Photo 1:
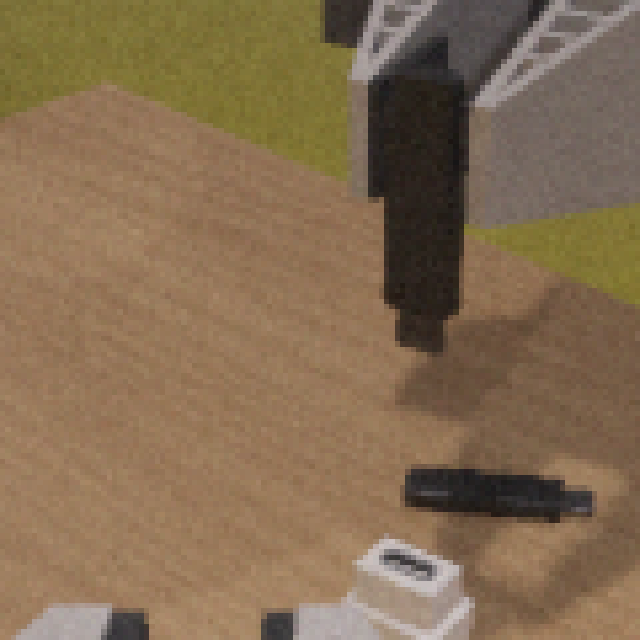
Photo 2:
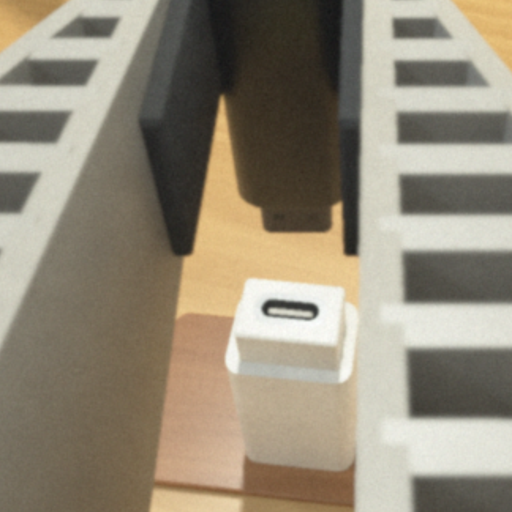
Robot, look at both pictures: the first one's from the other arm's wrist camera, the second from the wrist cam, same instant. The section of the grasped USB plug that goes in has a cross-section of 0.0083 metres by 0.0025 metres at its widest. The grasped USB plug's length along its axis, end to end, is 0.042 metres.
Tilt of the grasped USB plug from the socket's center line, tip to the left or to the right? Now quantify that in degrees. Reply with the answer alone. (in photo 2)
0.0°
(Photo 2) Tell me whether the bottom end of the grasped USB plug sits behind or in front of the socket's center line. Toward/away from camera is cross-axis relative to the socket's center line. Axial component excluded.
In front
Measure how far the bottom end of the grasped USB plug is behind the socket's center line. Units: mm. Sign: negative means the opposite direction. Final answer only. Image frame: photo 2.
-10
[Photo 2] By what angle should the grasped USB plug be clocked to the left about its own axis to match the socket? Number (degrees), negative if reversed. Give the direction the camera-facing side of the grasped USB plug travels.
5.9
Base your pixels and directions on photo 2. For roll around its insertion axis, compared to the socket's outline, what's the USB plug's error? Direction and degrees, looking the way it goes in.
Counterclockwise 5.9°
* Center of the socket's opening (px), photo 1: [408, 564]
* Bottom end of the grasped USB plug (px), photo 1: [420, 347]
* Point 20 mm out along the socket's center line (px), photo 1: [411, 463]
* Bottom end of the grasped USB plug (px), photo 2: [297, 225]
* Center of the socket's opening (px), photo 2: [290, 309]
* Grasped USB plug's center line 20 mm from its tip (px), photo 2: [287, 109]
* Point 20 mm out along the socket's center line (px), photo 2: [281, 232]
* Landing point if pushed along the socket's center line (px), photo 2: [310, 368]
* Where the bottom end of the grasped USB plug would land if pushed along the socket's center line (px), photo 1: [415, 529]
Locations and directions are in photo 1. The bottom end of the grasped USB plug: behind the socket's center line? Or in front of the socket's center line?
Behind
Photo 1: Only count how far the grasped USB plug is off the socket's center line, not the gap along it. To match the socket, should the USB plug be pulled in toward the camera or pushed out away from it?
Pulled in
